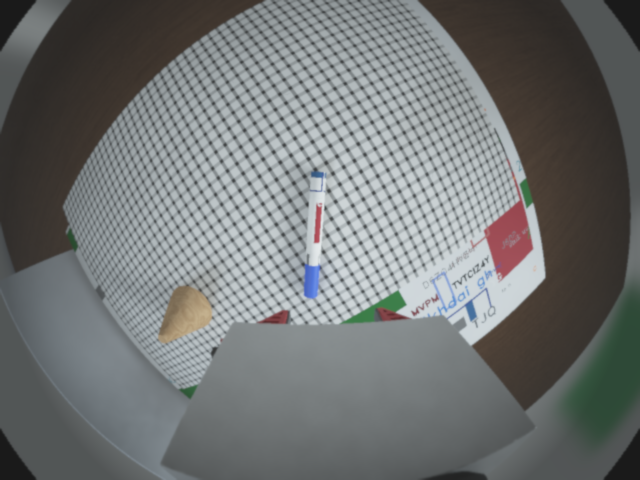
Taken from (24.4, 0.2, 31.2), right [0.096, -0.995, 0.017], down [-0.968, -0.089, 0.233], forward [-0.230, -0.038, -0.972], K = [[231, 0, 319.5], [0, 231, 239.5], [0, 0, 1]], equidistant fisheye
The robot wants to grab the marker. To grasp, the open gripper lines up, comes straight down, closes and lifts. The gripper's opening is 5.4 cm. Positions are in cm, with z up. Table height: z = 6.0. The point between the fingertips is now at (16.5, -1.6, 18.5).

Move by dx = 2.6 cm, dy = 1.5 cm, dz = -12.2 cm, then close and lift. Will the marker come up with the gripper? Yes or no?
Yes
